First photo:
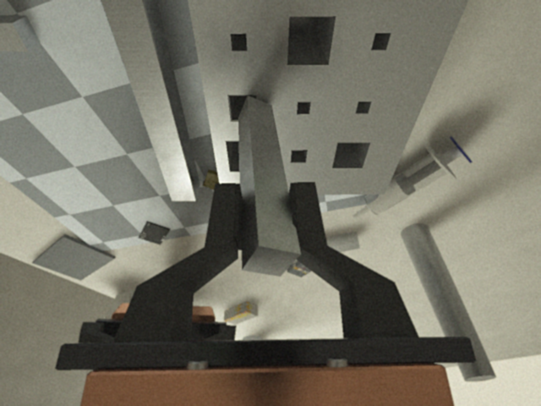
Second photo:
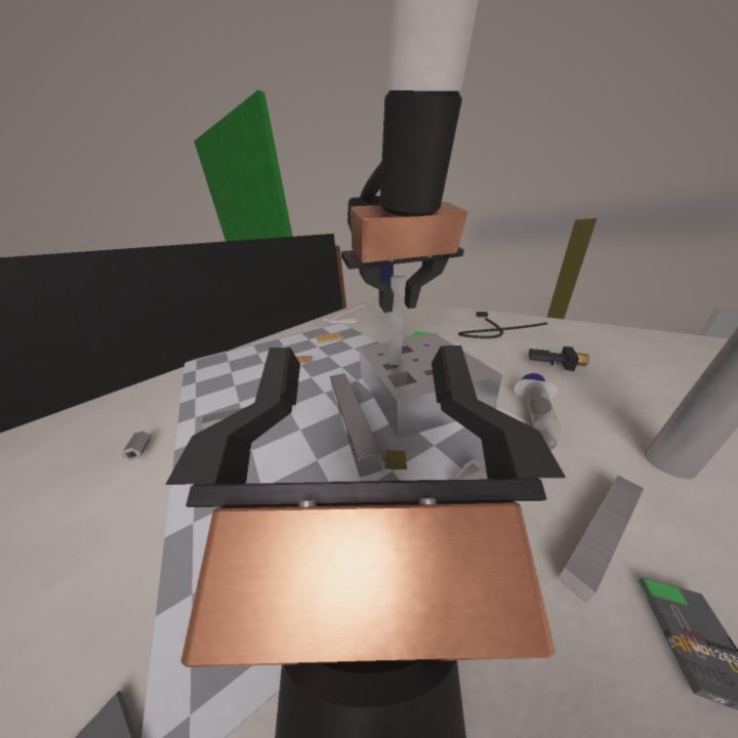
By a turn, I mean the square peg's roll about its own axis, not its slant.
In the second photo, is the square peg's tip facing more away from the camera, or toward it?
away
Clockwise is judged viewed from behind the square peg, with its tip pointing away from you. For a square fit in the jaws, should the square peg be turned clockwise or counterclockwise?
counterclockwise
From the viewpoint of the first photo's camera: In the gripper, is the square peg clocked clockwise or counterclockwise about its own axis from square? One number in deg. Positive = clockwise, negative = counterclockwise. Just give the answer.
25
